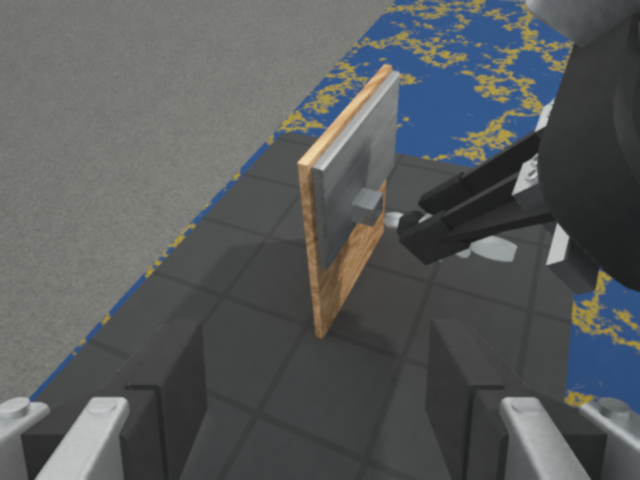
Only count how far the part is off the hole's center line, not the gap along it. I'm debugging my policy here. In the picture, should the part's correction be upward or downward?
Upward
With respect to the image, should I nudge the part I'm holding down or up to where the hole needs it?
up
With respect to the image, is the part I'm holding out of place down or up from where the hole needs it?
down
